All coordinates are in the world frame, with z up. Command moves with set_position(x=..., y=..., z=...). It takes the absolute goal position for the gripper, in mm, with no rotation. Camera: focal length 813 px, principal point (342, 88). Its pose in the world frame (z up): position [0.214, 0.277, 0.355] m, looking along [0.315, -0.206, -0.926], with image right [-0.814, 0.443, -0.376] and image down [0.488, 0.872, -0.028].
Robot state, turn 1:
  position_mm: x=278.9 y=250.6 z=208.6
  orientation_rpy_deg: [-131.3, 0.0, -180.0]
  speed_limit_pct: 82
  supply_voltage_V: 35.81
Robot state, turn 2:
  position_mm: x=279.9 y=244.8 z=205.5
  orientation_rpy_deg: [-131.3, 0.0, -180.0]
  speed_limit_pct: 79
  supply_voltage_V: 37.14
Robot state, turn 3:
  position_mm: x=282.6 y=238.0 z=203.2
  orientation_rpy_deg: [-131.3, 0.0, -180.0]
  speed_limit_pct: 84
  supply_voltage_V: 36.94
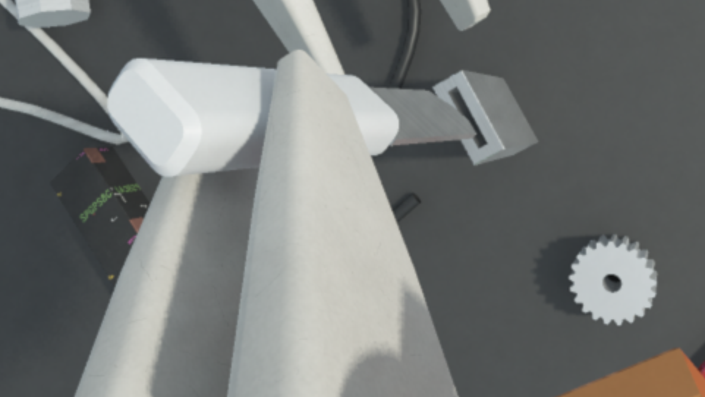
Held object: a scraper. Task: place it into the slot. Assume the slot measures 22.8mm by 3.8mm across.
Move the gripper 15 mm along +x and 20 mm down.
set_position(x=297.6, y=238.0, z=183.2)
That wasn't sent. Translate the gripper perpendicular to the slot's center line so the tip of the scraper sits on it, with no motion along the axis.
set_position(x=285.0, y=238.1, z=203.2)
